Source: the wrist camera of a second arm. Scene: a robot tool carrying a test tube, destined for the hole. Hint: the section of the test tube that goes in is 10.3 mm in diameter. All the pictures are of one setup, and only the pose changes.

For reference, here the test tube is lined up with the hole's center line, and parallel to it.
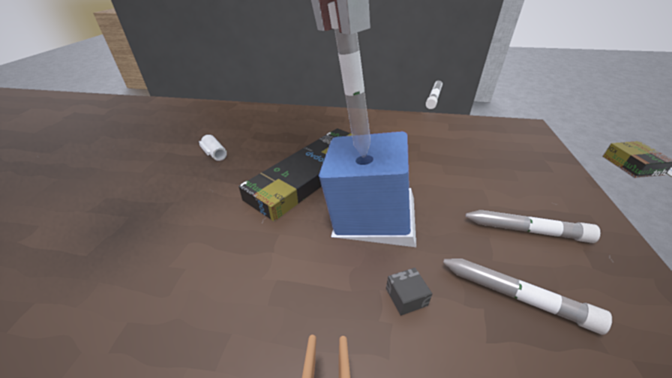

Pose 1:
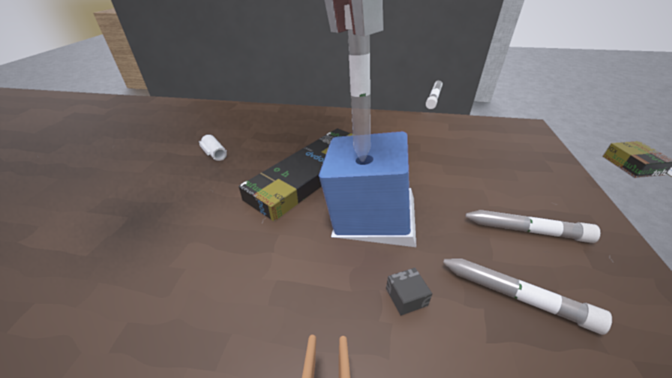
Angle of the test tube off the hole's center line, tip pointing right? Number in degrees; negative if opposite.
-6

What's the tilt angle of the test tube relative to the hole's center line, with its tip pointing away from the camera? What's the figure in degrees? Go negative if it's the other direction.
-5

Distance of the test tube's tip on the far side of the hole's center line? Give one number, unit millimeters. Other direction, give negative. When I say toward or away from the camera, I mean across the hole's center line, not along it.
-1
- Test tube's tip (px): [362, 160]
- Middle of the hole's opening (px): [364, 159]
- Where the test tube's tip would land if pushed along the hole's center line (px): [362, 160]
